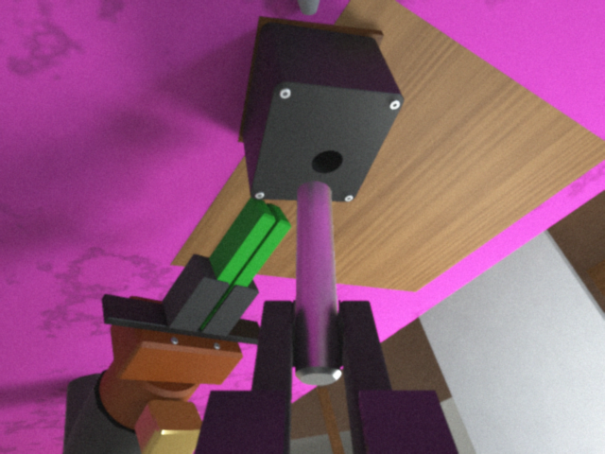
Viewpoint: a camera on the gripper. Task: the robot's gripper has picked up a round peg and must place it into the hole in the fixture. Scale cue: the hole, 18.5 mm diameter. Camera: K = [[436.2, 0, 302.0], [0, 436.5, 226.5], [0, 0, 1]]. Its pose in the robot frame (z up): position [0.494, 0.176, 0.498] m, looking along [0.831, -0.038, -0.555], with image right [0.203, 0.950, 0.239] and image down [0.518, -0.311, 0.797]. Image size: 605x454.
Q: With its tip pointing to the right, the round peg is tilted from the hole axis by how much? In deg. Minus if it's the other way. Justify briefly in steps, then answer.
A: Tip at [313, 190]
50 mm back along its center line: [315, 271]
If it were straight, that would be at [333, 271]
The difference has a component of 17.3 px to the left
At about 2.17 px/mm, that's 17.3 / 2.17 = 8.0 mm
Its back end leans asin(8.0 / 50) = 9° that way, so its tip points to the right
Final answer: 9
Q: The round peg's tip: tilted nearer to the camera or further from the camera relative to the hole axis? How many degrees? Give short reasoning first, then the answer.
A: Tip at [313, 190]
50 mm back along its center line: [315, 271]
If it were straight, that would be at [333, 271]
The difference has a component of 3.5 px nearer to the camera
At about 1.07 px/mm, that's 3.5 / 1.07 = 3.3 mm
Its back end leans asin(3.3 / 50) = 4° that way, so its tip points further from the camera
Final answer: 4° further
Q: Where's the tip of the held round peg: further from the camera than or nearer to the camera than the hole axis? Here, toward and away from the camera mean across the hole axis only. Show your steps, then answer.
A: Tip at [313, 190], hole at [327, 162]
Gap along the axis ≈ 24.7 mm
Pushed straight in, it lands at [305, 157]
Its miss has a component of 10.5 px nearer to the camera
Scale that way ≈ 1.22 px/mm
Offset = 10.5 / 1.22 = 8.6 mm
Final answer: nearer
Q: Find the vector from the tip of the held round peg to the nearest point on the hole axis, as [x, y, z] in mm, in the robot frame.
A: [8.6, 11.0, 1.0]
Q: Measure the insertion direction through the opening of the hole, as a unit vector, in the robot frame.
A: [0.03, 0.07, -1.00]
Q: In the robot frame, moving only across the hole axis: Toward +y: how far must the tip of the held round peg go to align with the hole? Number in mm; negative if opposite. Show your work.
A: Move to the right ≈ 11.0 mm, along [0.00, 1.00, 0.07]
Move further from the camera ≈ 8.6 mm, along [1.00, -0.01, 0.03]
y: 11.0 × 1.0 + 8.6 × -0.01 = 10.9 mm
Final answer: 10.9
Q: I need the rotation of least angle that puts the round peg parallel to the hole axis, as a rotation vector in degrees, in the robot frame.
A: [-9, 4, 0]
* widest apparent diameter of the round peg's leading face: 27 px
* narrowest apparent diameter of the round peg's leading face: 18 px
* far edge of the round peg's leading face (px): [316, 198]
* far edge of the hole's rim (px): [329, 172]
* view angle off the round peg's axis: 48°
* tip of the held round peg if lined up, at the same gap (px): [336, 194]
